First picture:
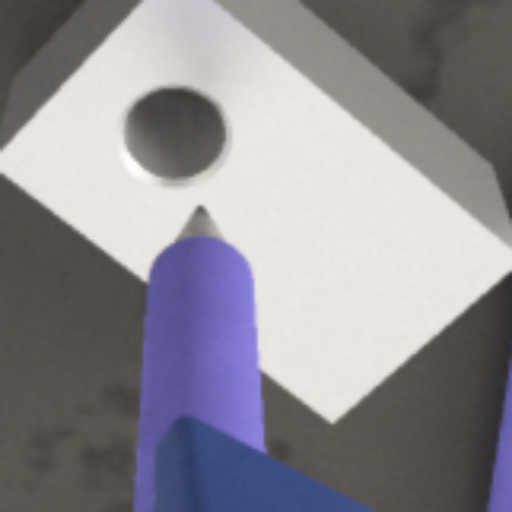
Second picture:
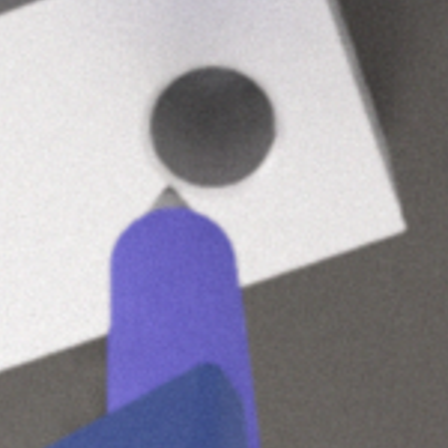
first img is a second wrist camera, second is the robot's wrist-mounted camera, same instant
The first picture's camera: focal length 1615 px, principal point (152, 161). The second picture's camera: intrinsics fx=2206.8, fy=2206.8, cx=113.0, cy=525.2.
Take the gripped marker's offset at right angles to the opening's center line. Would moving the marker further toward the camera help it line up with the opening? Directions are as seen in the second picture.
Yes

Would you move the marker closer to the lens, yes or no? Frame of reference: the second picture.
Yes

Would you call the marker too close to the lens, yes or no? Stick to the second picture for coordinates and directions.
No

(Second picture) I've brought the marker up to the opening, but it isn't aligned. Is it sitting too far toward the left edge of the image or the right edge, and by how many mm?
The left edge, 4.6 mm

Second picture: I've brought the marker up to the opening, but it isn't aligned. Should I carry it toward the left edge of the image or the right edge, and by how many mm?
The right edge, 4.6 mm

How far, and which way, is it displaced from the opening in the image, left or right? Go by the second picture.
4.6 mm left

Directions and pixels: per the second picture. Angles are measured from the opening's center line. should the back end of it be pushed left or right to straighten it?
left

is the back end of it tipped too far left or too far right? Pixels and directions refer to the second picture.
right

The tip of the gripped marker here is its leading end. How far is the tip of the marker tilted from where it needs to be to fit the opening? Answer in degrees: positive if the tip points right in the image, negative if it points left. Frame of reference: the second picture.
-2.0°

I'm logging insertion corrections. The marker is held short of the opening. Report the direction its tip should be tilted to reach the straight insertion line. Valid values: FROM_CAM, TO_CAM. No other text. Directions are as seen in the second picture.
FROM_CAM
